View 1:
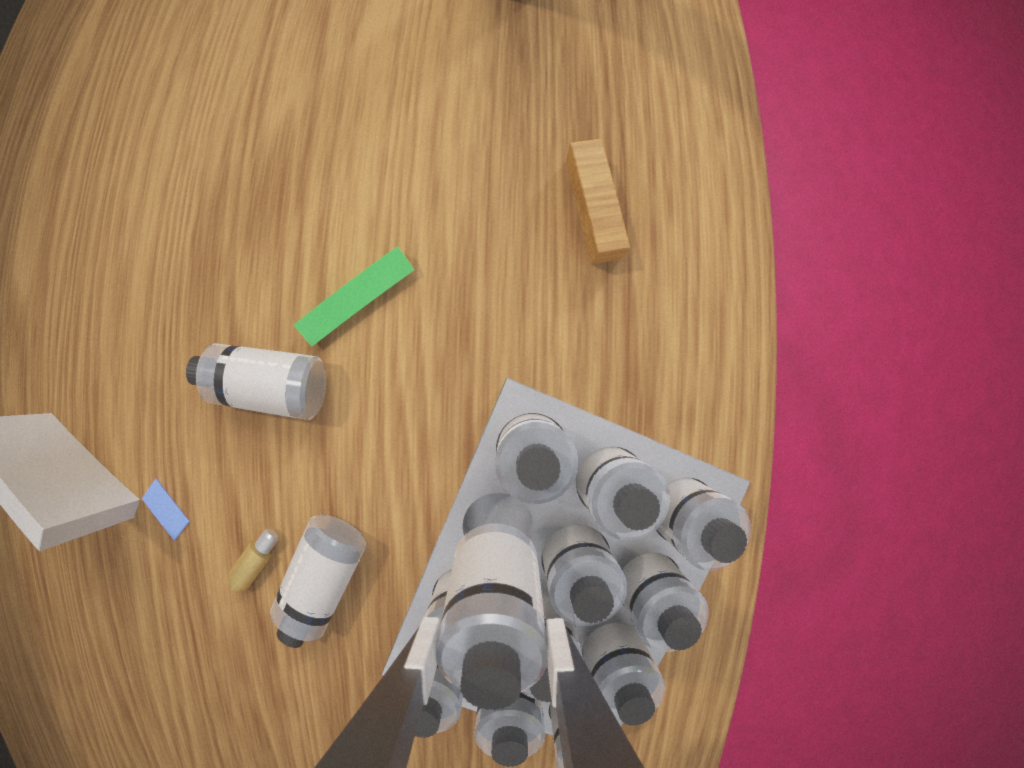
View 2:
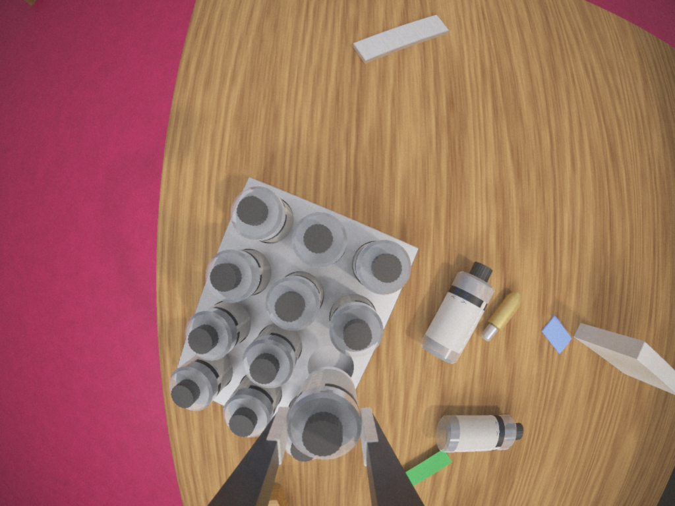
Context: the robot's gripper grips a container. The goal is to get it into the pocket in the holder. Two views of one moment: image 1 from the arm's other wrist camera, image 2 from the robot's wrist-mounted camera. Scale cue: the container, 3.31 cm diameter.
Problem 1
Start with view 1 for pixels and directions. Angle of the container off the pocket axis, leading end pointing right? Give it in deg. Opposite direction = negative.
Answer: -1.3
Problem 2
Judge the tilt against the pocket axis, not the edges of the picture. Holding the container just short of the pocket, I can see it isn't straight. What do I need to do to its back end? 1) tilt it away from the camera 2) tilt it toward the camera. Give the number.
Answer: 2
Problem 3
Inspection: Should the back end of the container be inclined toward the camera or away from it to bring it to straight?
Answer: The back end should be inclined 8.6° toward the camera.
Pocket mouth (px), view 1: (498, 527)
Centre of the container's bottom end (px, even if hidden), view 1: (496, 558)
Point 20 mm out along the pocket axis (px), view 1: (497, 539)
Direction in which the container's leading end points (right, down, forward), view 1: [-0.01, -0.15, 0.99]
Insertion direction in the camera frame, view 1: [0.00, 0.00, 1.00]
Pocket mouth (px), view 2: (330, 367)
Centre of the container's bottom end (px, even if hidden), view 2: (328, 391)
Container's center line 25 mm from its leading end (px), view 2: (327, 402)
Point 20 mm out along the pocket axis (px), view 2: (330, 376)
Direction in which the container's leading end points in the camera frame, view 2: [0.01, 0.15, 0.99]
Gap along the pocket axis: 46 mm
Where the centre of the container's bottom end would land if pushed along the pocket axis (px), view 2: (330, 367)
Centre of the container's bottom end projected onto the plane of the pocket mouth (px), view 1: (498, 527)
